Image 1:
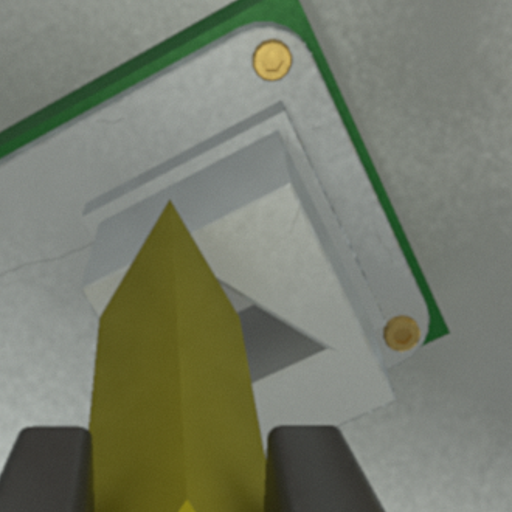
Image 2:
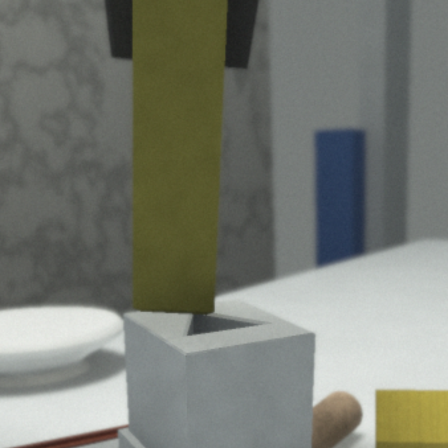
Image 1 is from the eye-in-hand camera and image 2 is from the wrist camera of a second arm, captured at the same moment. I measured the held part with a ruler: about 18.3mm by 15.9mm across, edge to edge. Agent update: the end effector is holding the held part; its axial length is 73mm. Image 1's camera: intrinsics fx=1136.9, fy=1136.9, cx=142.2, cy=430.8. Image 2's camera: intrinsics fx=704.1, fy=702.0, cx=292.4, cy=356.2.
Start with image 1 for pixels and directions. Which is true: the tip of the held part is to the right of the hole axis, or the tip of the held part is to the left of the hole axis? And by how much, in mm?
left, 9.5 mm
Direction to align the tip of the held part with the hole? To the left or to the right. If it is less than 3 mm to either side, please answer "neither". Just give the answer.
right
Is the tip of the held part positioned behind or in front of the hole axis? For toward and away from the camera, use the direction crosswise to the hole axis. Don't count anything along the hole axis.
in front
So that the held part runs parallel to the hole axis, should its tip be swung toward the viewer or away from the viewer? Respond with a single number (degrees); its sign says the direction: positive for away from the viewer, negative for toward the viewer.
1
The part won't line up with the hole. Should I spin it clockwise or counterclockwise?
Spin it 28° counterclockwise.
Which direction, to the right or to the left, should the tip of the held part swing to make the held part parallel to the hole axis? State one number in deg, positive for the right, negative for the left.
3
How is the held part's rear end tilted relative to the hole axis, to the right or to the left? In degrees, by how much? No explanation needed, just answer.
right, 3°
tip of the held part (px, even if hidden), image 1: (169, 276)
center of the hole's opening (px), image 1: (241, 346)
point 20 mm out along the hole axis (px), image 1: (245, 414)
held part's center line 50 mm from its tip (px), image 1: (178, 472)
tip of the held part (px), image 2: (175, 308)
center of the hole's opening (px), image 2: (216, 322)
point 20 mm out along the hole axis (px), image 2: (215, 231)
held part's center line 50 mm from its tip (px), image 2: (180, 78)
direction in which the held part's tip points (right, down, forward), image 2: [-0.08, 0.94, 0.33]
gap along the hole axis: 0.6 mm
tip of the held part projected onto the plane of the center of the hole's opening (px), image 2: (175, 310)
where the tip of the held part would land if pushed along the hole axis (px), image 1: (169, 275)
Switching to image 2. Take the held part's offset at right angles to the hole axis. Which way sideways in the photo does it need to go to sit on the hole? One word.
right
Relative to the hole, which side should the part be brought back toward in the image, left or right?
Right
